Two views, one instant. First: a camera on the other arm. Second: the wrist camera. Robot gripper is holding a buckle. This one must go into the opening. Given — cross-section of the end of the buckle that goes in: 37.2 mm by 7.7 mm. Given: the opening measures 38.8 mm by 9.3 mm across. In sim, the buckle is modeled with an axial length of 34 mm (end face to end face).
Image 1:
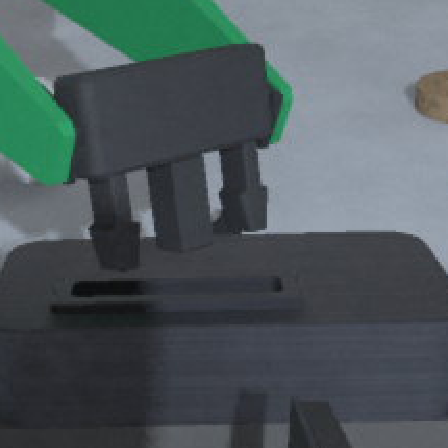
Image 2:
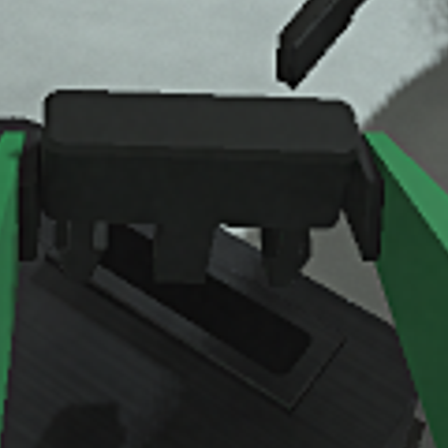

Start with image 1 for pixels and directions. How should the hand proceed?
Swing the buckle's back end 6 degrees to the right and 4 degrees nearer to the camera, pivoting on its leading end. Roll it 38 degrees clockwise, as seen from its back end. Move the buckle 1.9 mm to the left and 1.3 mm nearer to the camera. Then guide it straight in.
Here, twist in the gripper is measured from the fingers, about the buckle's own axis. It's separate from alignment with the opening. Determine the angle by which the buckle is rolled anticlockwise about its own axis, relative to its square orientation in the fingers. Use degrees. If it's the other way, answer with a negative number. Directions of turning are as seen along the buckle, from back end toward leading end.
0
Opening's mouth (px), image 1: [176, 286]
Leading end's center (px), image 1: [185, 247]
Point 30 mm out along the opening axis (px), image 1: [172, 123]
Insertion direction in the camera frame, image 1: [0.03, 0.93, 0.37]
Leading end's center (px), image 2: [178, 261]
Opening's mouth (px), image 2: [191, 292]
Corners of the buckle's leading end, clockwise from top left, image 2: [67, 236], [287, 243], [292, 287], [65, 281]
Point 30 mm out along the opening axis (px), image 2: [203, 154]
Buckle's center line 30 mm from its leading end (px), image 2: [199, 138]
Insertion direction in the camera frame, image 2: [-0.01, 0.76, 0.65]
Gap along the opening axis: 7.0 mm
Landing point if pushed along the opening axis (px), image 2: [176, 291]
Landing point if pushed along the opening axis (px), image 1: [186, 283]
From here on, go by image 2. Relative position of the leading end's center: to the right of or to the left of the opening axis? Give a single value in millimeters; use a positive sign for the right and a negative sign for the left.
-2.2
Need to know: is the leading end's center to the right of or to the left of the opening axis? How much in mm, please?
Left, 2.2 mm
